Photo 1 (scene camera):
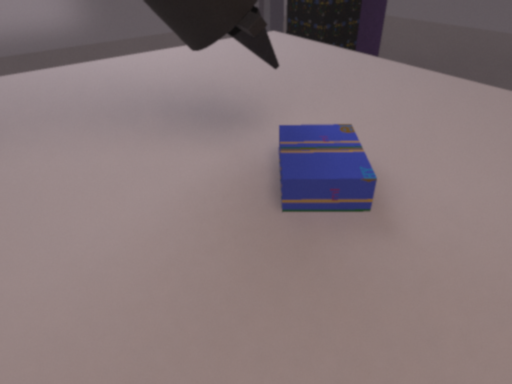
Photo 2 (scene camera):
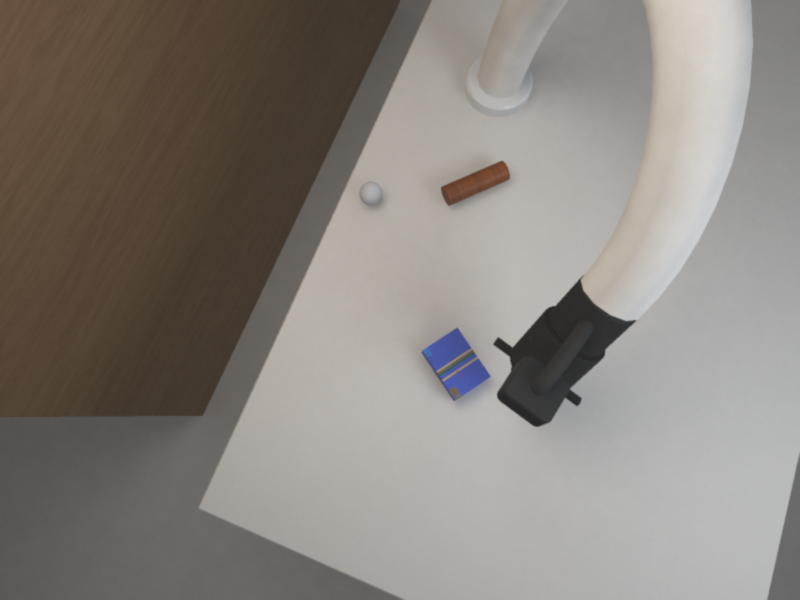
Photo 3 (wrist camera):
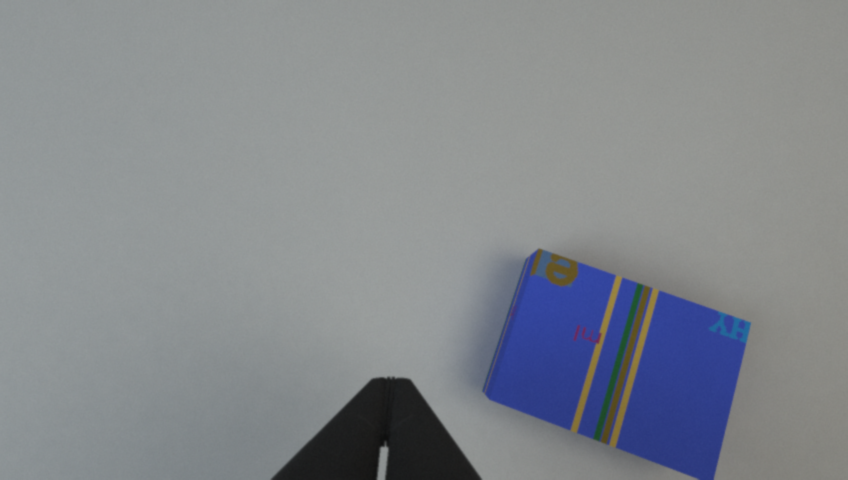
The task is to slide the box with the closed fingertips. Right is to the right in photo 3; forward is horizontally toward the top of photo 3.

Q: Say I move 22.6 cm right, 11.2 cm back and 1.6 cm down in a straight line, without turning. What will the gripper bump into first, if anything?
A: Nothing
